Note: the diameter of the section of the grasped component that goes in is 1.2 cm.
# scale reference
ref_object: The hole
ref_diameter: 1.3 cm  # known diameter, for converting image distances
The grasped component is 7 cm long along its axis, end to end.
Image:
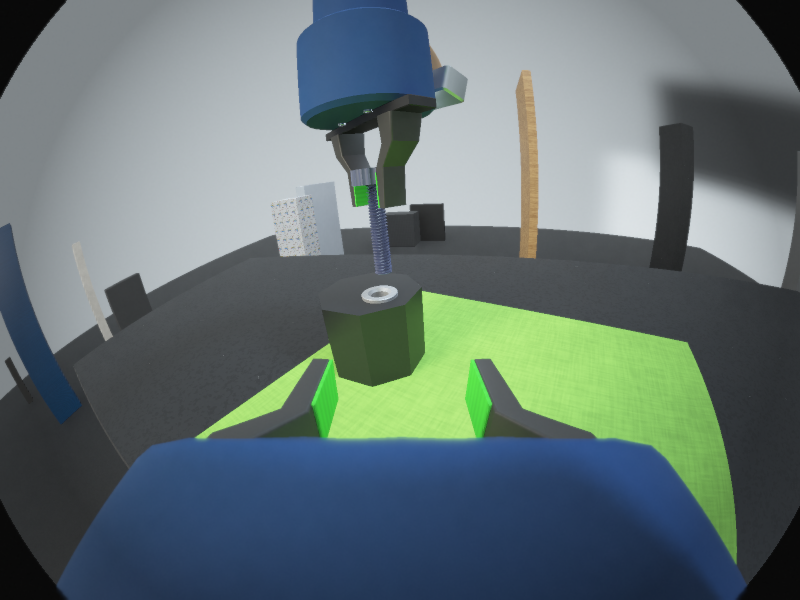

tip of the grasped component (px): [383, 272]
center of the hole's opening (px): [379, 292]
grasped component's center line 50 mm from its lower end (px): [375, 199]
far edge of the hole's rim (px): [379, 288]
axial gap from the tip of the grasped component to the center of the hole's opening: 15 mm
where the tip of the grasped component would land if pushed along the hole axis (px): [386, 292]
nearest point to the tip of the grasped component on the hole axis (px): [376, 272]
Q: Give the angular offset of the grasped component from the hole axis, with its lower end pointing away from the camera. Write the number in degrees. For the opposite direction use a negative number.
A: 0
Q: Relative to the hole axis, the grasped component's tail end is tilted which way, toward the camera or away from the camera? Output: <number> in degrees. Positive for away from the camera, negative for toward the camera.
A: 0
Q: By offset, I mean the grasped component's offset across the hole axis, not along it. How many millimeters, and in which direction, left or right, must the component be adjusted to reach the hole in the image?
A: 5 mm, left
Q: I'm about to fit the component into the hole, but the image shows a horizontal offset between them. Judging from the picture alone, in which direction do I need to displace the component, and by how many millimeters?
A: Left, 5 mm.
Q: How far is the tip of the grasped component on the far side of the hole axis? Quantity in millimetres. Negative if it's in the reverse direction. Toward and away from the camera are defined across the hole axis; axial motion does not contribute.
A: -2
